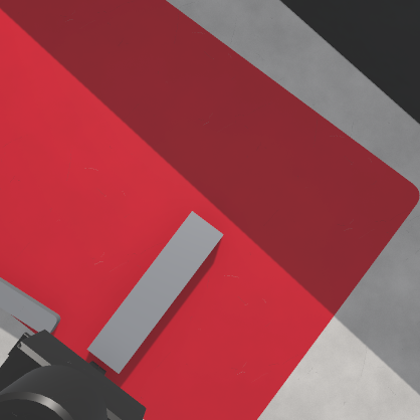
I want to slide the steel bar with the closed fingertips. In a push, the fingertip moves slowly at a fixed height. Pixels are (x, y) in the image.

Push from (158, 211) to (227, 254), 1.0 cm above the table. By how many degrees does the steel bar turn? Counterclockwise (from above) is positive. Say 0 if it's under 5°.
-33
